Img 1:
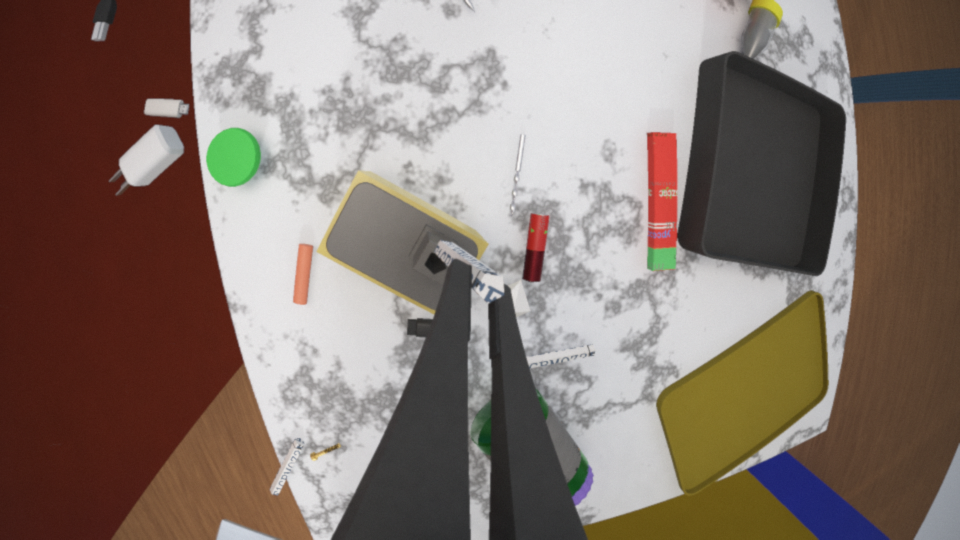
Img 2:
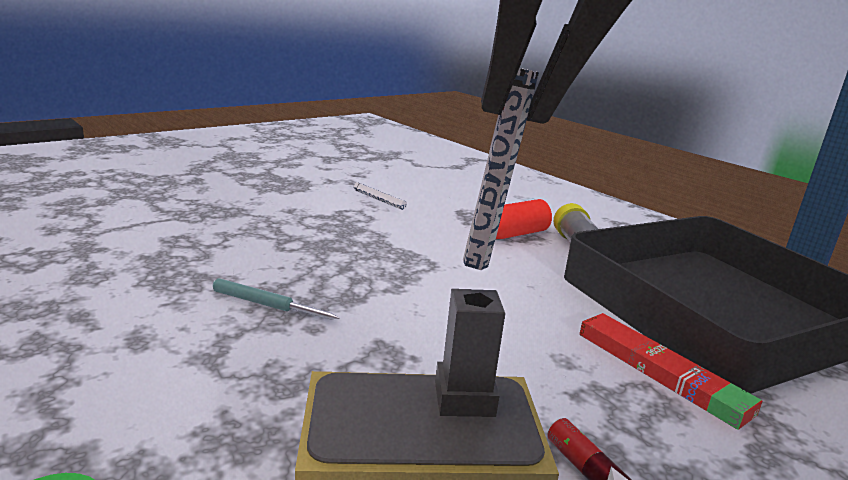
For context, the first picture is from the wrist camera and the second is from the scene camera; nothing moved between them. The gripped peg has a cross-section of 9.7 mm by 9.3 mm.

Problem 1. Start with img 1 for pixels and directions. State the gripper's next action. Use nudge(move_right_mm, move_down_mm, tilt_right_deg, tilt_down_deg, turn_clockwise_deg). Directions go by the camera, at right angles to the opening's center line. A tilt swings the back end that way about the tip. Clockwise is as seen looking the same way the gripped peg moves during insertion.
nudge(-3.7, 8.1, -9, 0, 0)
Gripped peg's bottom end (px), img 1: (444, 250)
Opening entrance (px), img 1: (436, 263)
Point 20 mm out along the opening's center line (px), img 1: (437, 272)
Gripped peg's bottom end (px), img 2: (474, 264)
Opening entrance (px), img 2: (477, 299)
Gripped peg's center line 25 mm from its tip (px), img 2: (491, 199)
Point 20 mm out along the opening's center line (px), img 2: (484, 249)
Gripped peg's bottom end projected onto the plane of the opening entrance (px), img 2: (471, 288)
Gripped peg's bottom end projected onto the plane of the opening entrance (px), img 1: (443, 246)
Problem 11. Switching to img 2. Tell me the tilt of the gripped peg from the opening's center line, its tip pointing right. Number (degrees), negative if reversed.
-6
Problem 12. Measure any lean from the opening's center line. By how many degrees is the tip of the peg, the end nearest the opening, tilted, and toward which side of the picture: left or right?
6° to the left
